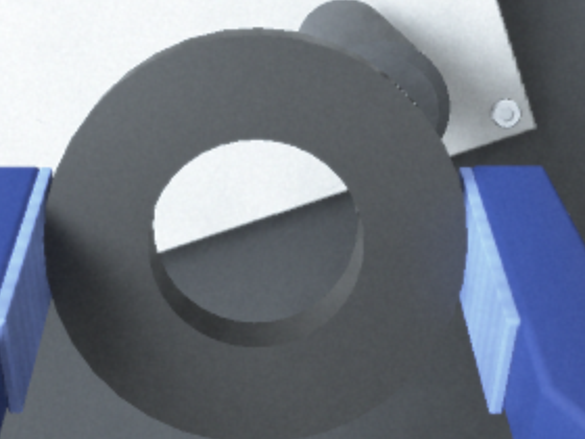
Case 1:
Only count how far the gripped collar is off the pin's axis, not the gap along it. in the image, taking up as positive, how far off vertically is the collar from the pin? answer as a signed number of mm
-6.4 mm
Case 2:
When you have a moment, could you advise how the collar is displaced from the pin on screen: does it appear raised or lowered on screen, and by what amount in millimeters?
Lowered, 6.4 mm
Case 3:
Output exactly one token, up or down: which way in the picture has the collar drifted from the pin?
down
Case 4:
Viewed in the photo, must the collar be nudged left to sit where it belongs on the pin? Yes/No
No
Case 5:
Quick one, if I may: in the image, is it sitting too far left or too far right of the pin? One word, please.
left
